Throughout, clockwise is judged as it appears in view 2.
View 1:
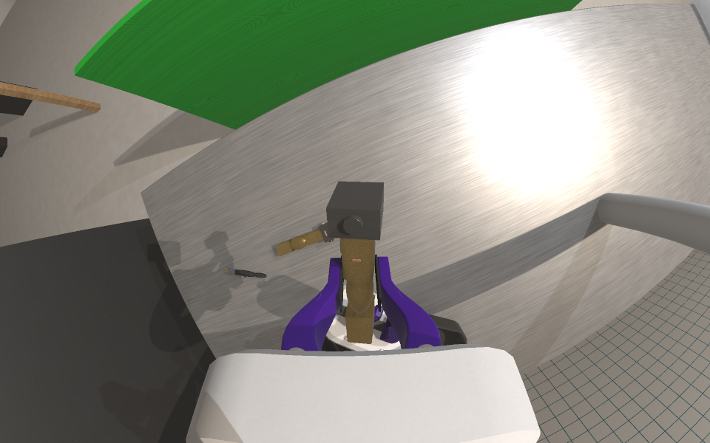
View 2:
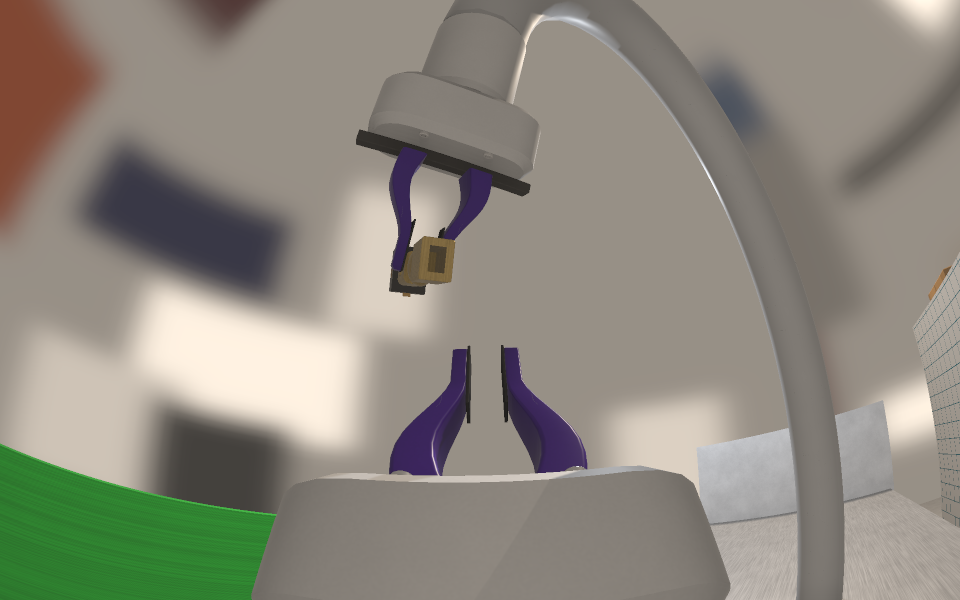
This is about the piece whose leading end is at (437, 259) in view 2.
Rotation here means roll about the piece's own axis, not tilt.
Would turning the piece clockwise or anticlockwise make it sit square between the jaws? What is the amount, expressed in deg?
clockwise, 8 degrees

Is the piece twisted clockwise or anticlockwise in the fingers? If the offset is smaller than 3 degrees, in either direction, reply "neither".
anticlockwise

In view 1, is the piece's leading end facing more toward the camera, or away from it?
away
